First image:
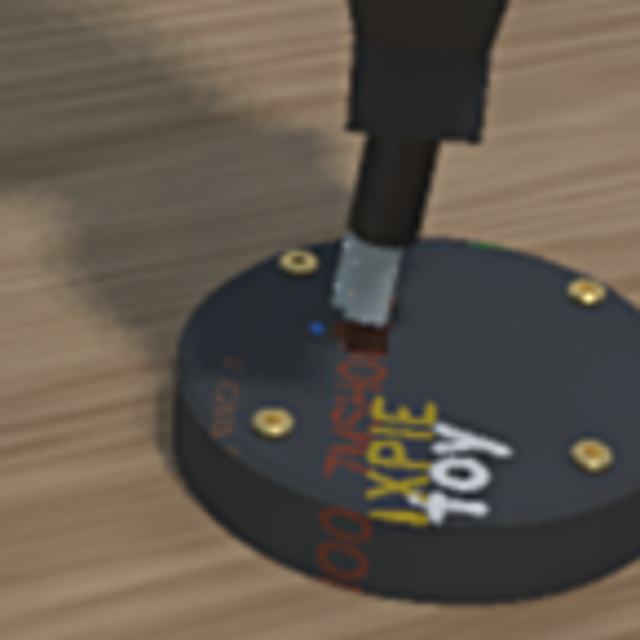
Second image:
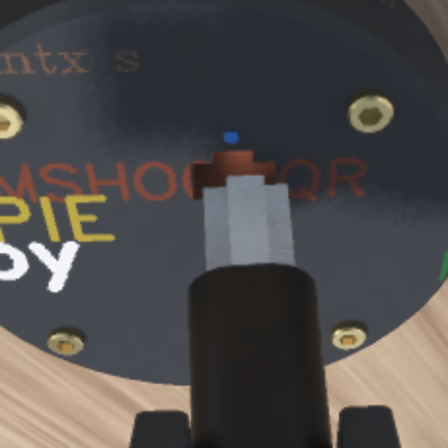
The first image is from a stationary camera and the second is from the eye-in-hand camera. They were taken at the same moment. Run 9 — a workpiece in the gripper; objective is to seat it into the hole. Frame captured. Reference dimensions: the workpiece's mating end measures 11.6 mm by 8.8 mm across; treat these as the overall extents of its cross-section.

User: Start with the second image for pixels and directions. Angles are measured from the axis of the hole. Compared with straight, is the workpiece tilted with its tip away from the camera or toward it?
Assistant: It's tilted with its tip toward the camera.
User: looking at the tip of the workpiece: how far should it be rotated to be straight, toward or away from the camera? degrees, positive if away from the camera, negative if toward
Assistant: +6°
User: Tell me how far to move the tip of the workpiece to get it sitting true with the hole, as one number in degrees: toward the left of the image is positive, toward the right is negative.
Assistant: -3°
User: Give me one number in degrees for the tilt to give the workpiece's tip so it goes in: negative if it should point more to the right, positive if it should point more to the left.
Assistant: -3°
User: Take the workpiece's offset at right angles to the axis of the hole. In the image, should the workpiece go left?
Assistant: Yes
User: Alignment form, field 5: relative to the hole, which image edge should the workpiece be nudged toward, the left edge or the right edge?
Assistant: Left edge
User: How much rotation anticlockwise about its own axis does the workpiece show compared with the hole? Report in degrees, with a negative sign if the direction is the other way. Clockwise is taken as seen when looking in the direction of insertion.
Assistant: 0
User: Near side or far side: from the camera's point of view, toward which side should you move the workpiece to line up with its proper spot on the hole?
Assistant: Far side
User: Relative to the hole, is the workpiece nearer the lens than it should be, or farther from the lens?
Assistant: Nearer
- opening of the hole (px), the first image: [367, 334]
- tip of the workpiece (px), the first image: [366, 305]
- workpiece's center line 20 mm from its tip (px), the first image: [389, 199]
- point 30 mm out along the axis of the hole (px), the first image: [381, 175]
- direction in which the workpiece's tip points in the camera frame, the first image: [-0.18, 0.91, 0.38]
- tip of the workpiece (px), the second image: [245, 199]
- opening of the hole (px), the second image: [233, 181]
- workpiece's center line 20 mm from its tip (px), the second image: [253, 320]
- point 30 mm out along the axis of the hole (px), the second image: [233, 349]
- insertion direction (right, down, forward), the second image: [-0.03, -0.80, 0.60]
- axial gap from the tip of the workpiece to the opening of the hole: 4.5 mm
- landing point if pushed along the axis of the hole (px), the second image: [245, 177]
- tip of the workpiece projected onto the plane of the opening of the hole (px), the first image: [364, 328]
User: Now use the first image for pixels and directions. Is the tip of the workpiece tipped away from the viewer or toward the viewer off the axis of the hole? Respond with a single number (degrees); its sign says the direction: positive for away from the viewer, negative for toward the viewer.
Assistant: -2
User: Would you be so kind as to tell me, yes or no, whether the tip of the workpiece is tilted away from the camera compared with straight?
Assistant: No
